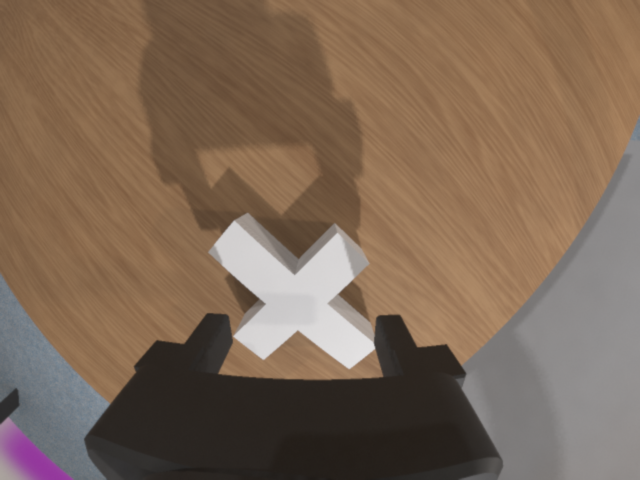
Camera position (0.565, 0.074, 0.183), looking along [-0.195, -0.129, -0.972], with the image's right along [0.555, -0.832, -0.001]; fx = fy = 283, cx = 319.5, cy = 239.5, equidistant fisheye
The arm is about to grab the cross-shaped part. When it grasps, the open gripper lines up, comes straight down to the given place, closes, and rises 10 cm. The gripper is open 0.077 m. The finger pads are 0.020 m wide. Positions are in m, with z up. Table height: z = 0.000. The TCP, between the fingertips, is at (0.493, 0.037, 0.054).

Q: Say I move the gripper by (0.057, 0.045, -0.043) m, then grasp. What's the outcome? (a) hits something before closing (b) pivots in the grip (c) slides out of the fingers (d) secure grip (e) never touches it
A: e
